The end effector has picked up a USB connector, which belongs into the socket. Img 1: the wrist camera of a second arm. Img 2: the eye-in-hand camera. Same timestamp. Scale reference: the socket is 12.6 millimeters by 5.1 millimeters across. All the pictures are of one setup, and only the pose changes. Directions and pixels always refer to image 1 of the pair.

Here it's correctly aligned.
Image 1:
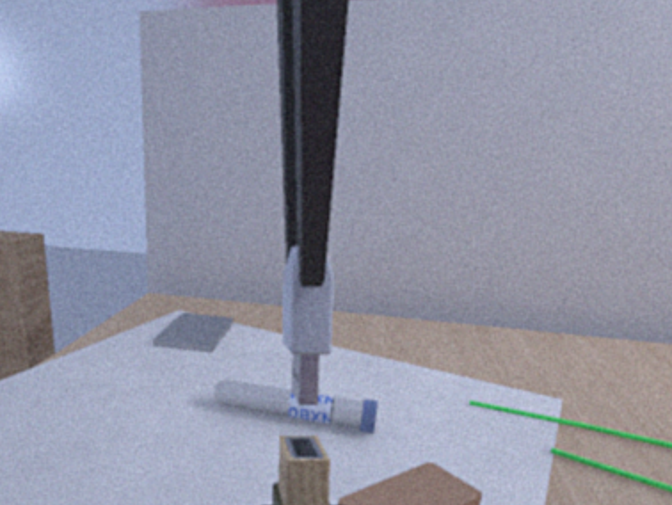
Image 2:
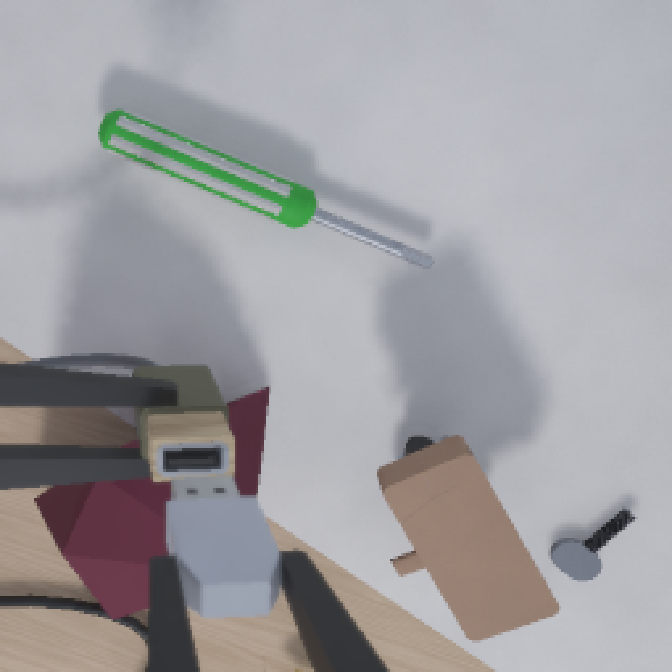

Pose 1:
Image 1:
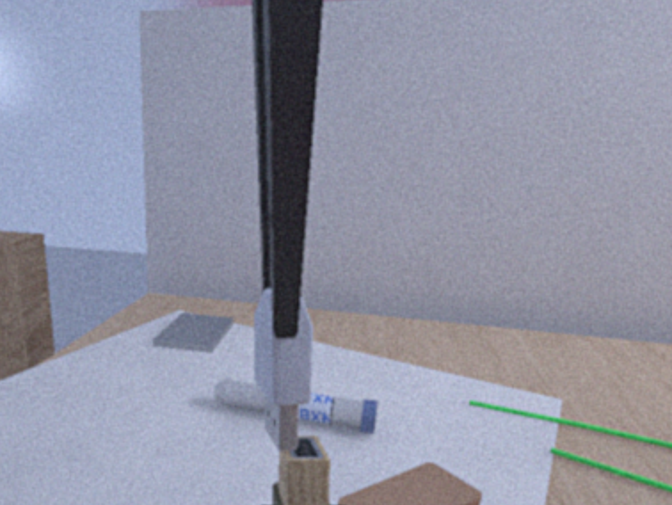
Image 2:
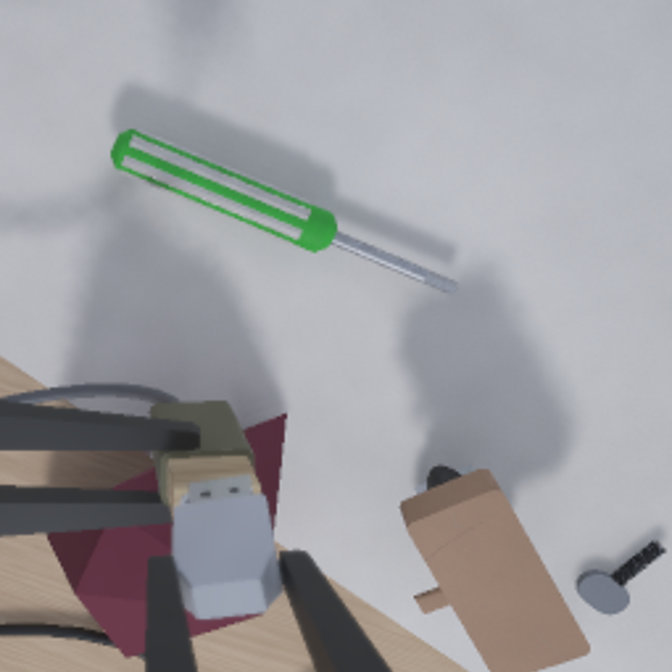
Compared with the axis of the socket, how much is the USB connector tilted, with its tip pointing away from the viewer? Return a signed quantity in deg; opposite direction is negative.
8
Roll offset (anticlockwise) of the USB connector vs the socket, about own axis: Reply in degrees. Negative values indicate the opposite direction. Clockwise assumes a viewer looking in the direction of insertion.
11
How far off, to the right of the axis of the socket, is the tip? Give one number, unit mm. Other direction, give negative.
-5.4
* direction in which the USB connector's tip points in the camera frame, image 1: [0.02, 0.96, 0.27]
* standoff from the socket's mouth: 1.9 mm

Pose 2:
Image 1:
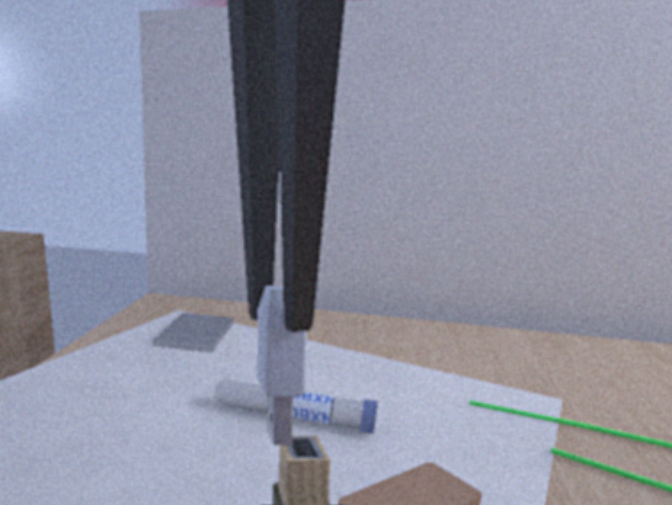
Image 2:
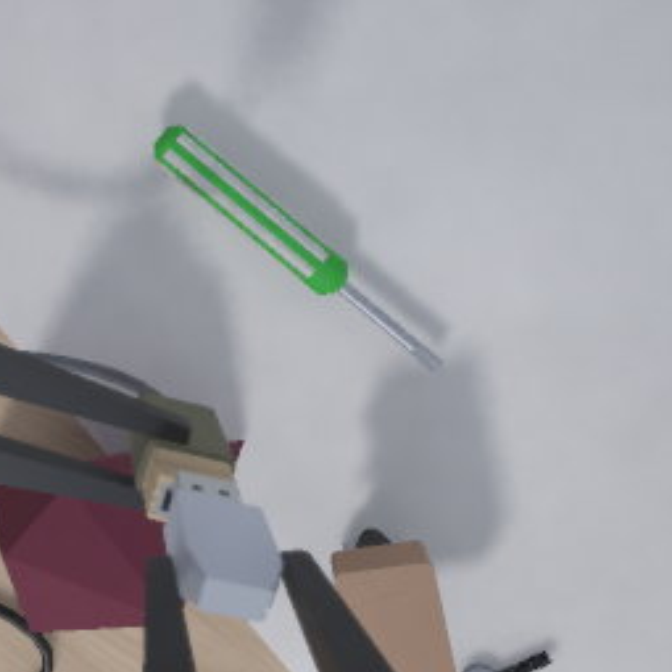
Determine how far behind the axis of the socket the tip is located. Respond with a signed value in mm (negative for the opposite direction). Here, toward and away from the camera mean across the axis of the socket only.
-1.0
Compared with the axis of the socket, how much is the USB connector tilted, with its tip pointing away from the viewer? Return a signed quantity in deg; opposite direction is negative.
1
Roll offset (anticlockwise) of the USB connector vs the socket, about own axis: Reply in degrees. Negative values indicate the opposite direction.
2
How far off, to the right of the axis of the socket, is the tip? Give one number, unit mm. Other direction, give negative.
-5.8
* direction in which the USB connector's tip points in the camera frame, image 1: [0.00, 0.99, 0.14]
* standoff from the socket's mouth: 2.6 mm
